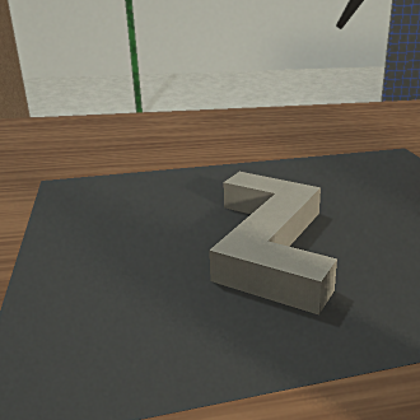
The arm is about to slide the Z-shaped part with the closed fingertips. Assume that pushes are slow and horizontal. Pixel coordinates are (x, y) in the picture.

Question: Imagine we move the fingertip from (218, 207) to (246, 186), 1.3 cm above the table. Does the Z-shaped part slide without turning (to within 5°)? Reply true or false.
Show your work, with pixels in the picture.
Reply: In the picture, it goes mostly right.
The center of mass is at (271, 229).
The push's line passes above the center of mass.
Pushing right, above the center of mass, turns it clockwise.
Answer: false
